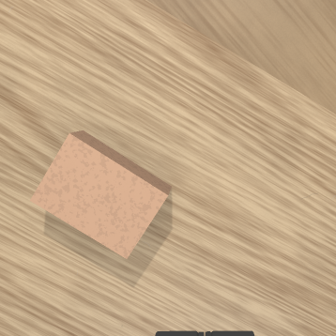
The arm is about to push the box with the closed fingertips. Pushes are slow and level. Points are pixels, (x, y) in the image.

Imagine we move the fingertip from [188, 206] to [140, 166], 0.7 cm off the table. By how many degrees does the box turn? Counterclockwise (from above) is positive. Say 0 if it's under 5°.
38
